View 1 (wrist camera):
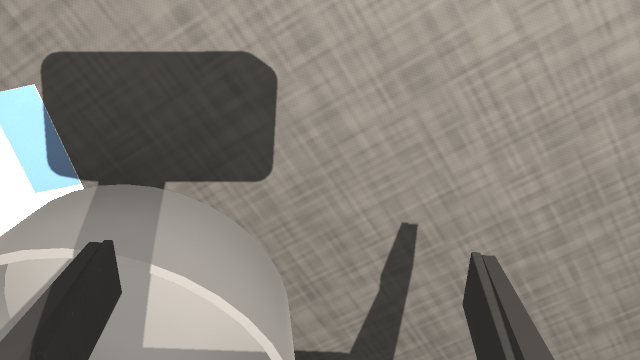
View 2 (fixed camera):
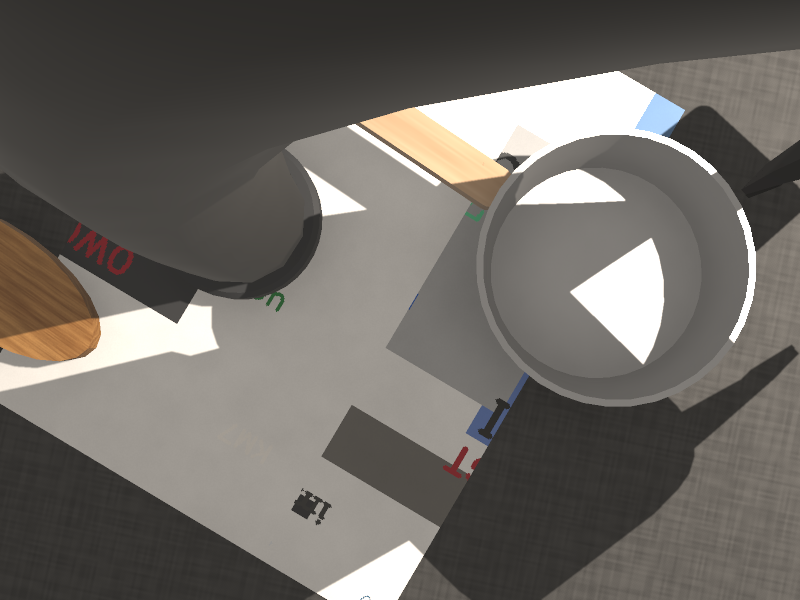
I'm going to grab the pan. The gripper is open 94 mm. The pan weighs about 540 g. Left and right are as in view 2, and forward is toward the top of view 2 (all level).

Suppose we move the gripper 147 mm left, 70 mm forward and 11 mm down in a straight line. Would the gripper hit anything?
No.
